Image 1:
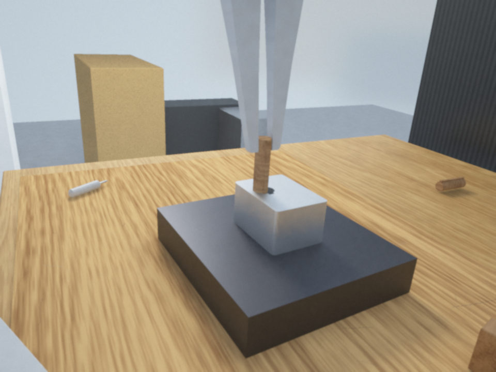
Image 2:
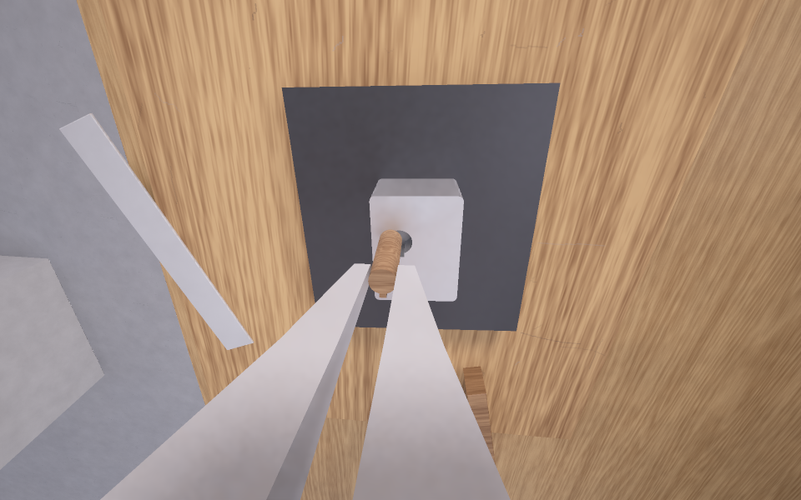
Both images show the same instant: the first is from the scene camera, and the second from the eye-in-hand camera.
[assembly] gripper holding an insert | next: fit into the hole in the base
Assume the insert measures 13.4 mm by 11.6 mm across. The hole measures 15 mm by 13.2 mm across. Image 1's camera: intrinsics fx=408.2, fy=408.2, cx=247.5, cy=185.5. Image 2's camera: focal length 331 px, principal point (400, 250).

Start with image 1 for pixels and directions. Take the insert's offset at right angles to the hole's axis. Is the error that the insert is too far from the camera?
No
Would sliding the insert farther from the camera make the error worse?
No
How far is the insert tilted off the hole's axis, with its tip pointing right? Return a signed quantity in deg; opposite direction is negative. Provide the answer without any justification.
0
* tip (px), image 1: (260, 190)
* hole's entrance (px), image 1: (266, 190)
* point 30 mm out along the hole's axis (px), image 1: (268, 151)
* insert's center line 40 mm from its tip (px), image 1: (263, 138)
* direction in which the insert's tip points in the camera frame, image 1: [-0.05, 0.93, 0.37]
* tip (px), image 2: (390, 240)
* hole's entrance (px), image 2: (399, 242)
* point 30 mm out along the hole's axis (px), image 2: (395, 271)
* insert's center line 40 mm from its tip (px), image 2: (382, 281)
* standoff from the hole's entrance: 0.2 mm
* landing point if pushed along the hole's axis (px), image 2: (390, 240)
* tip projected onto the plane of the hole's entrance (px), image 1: (260, 190)
